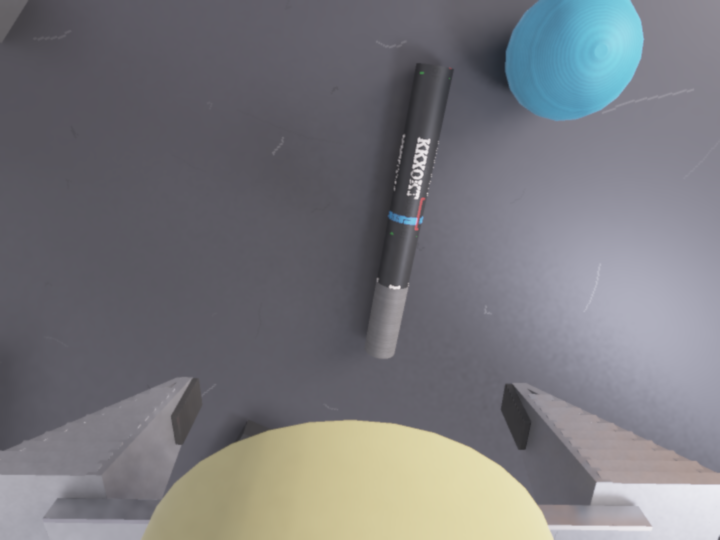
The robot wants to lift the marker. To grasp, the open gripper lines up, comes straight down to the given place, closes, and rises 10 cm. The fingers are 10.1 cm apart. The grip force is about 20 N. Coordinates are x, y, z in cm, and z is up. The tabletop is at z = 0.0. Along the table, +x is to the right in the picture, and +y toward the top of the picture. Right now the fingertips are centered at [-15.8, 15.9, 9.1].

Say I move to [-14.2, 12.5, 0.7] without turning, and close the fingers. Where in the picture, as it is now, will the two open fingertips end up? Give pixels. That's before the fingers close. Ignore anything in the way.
[289, 344] and [477, 347]

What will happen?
It's held firmly, and lifts cleanly.

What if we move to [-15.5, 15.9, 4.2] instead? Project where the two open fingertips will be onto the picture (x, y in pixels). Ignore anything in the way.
[242, 321] and [474, 325]

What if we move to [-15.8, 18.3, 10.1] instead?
[179, 343] and [521, 349]

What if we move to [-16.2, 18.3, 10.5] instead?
[159, 350] and [513, 357]

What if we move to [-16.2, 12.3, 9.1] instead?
[202, 472] and [479, 476]
